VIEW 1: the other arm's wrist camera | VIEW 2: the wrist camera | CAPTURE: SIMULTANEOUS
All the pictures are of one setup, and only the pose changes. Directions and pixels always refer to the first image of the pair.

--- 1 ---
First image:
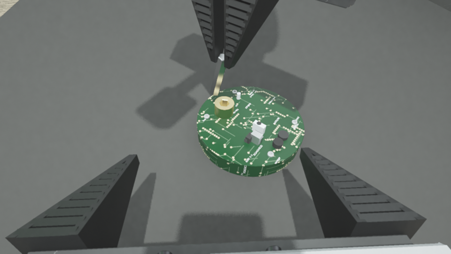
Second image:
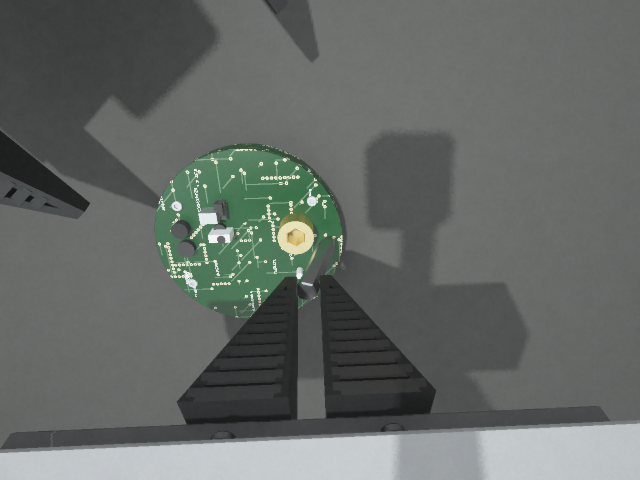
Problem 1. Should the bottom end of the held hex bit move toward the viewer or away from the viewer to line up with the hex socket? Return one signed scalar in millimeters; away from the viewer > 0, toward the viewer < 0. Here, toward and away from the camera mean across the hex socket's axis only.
-11.0
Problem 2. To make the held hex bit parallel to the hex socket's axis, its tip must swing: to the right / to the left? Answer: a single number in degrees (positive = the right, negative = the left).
10
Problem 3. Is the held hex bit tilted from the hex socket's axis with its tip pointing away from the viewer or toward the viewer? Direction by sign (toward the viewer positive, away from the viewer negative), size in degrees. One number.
-8
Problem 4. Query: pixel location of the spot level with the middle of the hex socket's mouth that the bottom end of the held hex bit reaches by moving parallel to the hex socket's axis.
[214, 93]
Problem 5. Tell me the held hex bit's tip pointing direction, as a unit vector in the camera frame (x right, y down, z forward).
[-0.22, 0.53, 0.82]

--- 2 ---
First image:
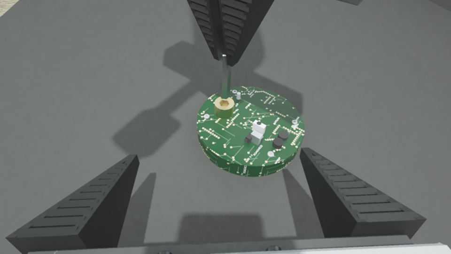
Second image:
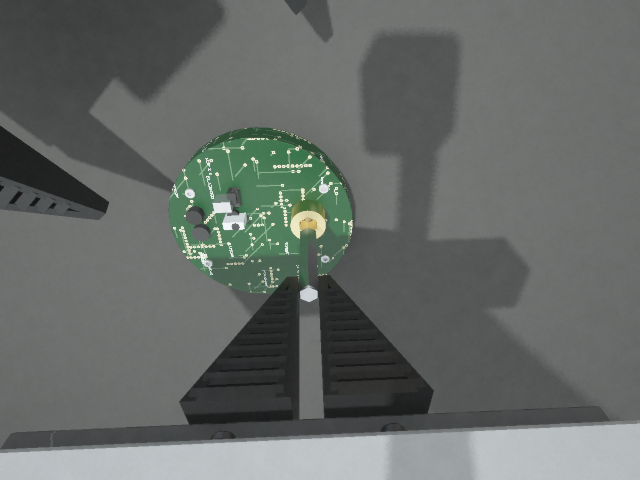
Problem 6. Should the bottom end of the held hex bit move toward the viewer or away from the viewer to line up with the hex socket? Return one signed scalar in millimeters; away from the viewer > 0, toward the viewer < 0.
0.0
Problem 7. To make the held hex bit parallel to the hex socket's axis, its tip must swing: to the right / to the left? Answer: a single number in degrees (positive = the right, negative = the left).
0
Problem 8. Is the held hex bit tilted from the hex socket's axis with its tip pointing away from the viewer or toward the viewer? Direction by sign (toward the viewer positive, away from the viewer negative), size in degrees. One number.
0
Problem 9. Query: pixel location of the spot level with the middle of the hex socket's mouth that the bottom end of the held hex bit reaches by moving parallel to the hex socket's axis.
[224, 102]
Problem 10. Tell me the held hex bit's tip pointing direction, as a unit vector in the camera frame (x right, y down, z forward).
[-0.04, 0.65, 0.76]

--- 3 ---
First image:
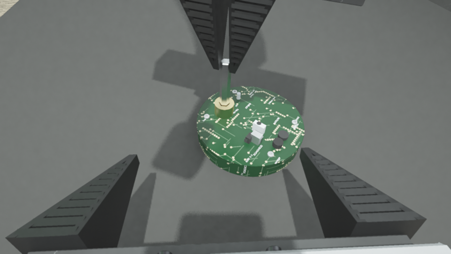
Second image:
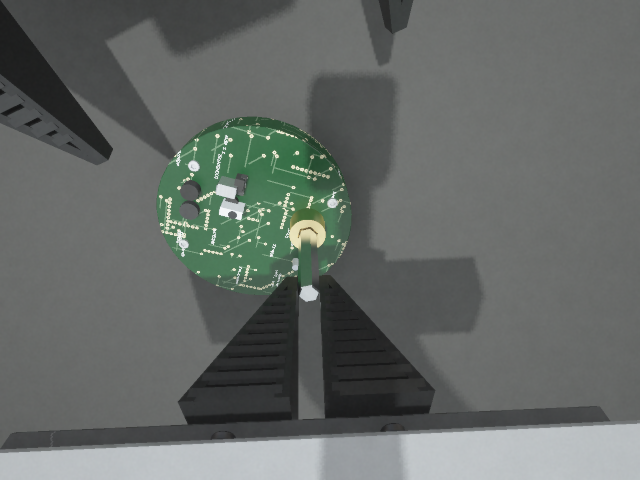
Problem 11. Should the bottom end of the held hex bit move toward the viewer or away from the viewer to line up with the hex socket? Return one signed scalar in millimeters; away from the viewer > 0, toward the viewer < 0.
-0.1
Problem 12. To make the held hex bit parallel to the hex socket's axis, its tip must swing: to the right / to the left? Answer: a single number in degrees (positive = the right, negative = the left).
0
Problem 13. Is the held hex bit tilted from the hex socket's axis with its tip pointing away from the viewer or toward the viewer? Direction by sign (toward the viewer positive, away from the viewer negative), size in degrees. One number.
0
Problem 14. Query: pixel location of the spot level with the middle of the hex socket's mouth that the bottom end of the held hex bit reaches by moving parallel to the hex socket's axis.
[224, 102]
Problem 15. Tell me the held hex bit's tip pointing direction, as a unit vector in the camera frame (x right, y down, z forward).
[-0.04, 0.65, 0.76]
